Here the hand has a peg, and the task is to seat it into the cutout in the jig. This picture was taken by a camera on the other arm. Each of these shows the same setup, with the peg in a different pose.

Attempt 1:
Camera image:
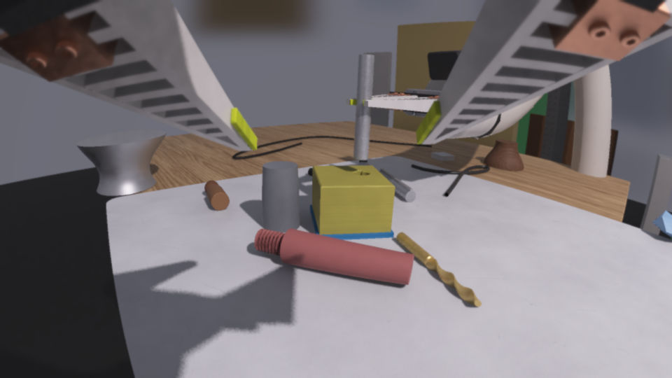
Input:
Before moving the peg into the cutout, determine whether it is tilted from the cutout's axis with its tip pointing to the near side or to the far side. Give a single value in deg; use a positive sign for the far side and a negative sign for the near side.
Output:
0
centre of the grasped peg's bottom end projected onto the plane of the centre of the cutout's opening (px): (359, 173)
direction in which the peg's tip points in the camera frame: [-0.05, 0.95, 0.30]

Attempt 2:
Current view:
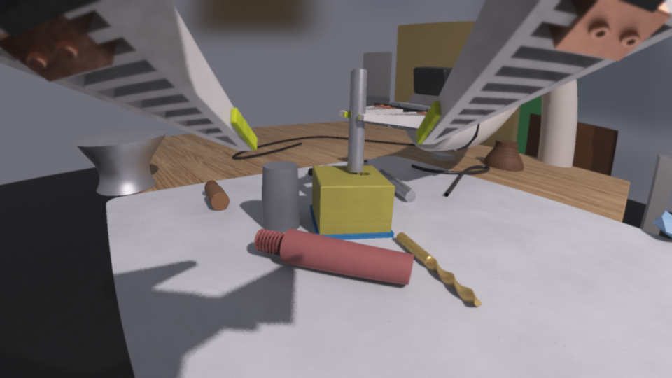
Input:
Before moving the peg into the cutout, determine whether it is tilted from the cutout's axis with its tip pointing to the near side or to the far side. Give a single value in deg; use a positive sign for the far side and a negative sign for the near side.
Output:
-7
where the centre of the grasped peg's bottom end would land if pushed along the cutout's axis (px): (355, 173)
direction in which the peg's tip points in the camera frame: [-0.04, 0.98, 0.18]

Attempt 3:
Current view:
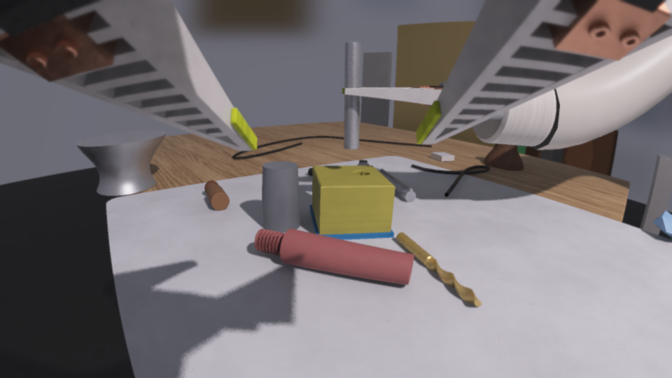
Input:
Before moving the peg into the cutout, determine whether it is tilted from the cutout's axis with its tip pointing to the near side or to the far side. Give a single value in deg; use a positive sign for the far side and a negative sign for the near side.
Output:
1
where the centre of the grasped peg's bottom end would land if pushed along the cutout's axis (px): (350, 173)
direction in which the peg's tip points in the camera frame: [-0.01, 0.95, 0.31]

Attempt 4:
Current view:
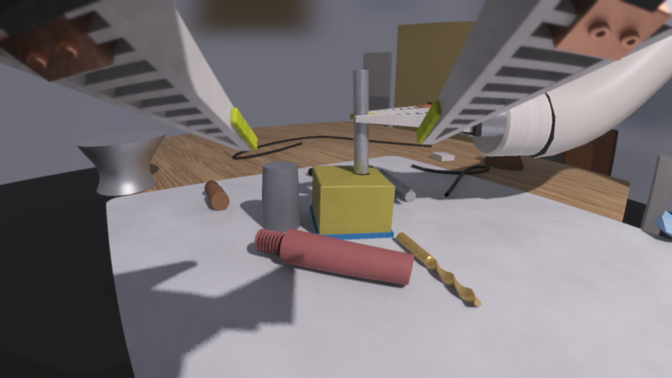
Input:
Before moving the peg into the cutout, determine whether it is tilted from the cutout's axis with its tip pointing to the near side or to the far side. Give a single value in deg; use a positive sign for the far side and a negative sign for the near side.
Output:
1
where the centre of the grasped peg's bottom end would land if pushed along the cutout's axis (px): (361, 172)
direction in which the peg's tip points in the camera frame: [0.02, 0.95, 0.31]

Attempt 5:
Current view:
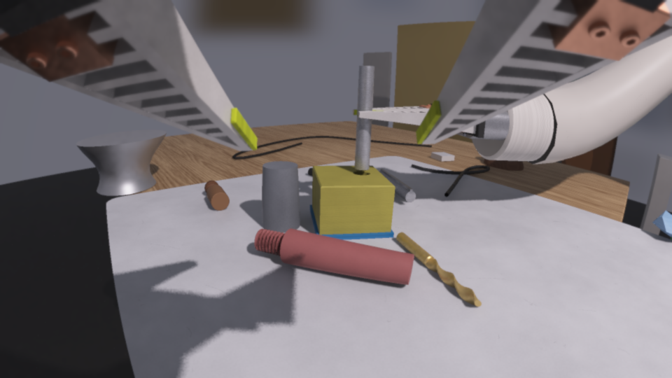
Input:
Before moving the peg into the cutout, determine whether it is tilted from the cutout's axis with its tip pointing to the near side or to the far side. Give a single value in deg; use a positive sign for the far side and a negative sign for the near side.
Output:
0
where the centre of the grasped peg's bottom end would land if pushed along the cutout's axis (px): (361, 173)
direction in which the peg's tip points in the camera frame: [-0.04, 0.95, 0.30]

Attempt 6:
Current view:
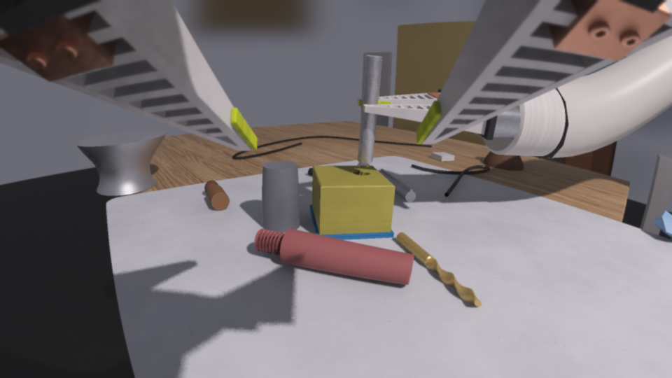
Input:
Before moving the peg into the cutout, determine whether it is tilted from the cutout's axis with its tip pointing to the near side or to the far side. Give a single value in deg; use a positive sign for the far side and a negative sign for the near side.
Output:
9
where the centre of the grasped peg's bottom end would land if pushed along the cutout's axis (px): (364, 174)
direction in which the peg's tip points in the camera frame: [-0.06, 0.89, 0.44]

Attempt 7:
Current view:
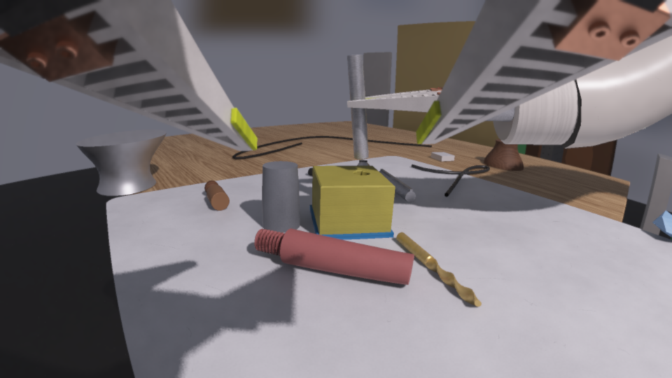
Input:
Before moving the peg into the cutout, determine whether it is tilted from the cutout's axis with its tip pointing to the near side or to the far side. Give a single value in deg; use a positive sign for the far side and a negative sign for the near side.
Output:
2
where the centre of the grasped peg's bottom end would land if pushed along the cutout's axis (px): (360, 172)
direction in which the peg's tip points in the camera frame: [0.08, 0.94, 0.33]

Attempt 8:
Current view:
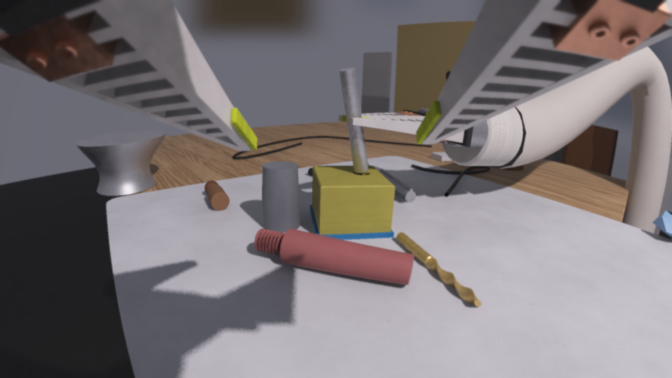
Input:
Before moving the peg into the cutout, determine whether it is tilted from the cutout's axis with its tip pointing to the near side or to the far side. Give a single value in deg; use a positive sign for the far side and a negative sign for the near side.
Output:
12
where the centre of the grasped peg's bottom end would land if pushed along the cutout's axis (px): (361, 173)
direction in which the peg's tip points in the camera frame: [0.15, 0.87, 0.48]
